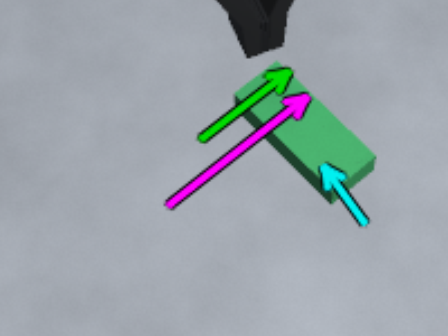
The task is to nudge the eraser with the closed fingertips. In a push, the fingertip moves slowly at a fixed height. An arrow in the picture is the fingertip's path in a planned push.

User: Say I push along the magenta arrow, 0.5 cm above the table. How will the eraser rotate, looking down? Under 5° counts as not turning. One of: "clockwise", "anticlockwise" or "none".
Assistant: clockwise

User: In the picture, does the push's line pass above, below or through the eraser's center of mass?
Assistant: Above it

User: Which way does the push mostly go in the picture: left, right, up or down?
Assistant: right

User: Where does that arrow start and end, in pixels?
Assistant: From (169, 204) to (305, 97)
